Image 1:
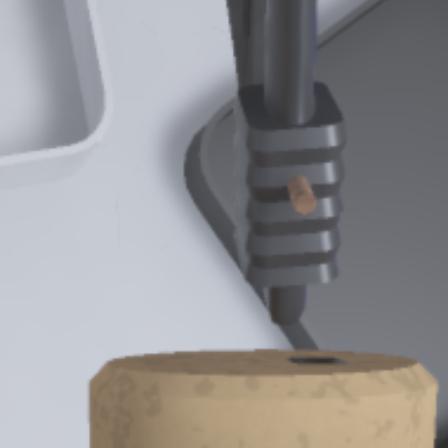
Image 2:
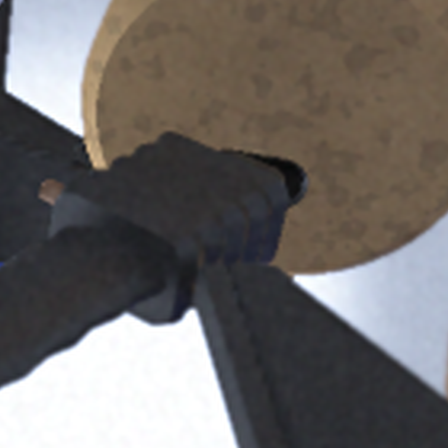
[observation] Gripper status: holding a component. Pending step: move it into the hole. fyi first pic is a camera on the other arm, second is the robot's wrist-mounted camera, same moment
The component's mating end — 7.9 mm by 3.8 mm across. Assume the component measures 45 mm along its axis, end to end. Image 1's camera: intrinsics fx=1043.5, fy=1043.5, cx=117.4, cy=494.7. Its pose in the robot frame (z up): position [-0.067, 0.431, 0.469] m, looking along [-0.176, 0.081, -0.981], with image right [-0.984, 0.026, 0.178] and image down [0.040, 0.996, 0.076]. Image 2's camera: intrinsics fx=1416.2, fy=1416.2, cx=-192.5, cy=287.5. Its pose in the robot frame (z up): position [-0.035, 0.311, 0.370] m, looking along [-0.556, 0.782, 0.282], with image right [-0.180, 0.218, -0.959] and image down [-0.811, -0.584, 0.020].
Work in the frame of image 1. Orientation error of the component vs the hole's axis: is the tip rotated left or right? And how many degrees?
left, 1 degree
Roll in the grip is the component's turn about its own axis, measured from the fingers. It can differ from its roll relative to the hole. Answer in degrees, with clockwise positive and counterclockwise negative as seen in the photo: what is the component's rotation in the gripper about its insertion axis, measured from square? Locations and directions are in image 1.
+3°
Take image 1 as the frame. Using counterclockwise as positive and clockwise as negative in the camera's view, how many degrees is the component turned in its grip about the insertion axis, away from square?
-3°
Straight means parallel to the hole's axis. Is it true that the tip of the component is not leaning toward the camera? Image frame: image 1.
Yes
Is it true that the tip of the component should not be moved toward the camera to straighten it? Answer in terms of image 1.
No
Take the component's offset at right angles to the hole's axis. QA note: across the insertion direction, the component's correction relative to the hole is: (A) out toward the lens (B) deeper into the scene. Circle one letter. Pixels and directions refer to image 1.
B
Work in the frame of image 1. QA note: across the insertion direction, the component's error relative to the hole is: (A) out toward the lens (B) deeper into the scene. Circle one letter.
A
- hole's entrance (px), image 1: (316, 360)
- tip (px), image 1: (282, 310)
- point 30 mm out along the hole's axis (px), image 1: (325, 46)
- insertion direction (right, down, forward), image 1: [0.01, 0.98, 0.21]
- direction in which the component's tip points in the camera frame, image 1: [0.07, 0.78, 0.63]
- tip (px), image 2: (253, 174)
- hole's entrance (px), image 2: (252, 179)
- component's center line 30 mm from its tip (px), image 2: (34, 305)
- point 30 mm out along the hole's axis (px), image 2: (209, 385)
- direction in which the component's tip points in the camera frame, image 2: [0.73, -0.37, 0.58]
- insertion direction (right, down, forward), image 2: [0.34, -0.57, 0.74]
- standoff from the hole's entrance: 5.1 mm
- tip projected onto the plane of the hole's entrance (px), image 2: (259, 145)
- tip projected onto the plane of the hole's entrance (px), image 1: (281, 361)
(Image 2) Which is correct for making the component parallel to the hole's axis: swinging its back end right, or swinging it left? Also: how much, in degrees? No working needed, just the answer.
right, 27 degrees
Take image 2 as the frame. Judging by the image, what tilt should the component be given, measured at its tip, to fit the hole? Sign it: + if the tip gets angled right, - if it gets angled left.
-27°
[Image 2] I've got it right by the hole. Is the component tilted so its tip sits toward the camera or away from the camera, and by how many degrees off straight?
Tip away from the camera, 4°
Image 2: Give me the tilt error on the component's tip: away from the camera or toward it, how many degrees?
Away from the camera, 4°
